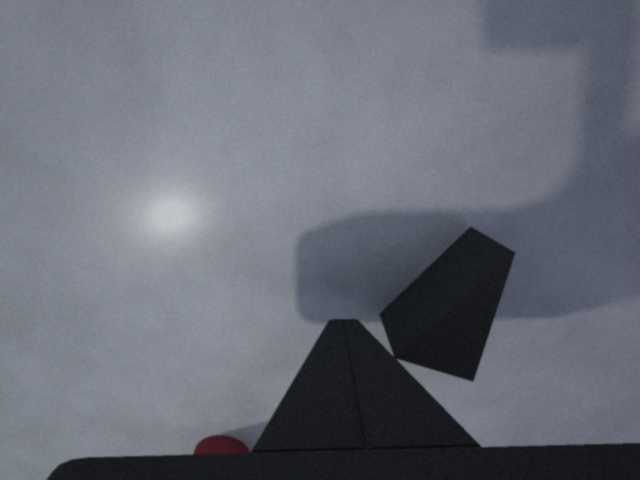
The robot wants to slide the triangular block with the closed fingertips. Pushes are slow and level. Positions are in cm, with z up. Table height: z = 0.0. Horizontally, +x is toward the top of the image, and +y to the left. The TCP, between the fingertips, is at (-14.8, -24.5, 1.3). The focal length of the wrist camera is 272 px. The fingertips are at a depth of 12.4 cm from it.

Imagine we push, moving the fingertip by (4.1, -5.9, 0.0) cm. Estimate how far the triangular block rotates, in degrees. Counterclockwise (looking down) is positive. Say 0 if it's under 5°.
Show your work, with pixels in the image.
The push goes from (342, 321) to (491, 237).
In the image, it goes mostly right.
The center of mass is at (442, 312).
The push's line passes above the center of mass.
Pushing right, above the center of mass, turns it clockwise.
Answer: -14

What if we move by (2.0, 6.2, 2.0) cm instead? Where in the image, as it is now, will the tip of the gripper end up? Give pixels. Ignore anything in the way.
(176, 313)

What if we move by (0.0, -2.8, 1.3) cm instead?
(413, 341)

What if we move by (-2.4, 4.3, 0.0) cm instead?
(253, 363)

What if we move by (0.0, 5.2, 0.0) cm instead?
(229, 322)

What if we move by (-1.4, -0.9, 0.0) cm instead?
(361, 346)
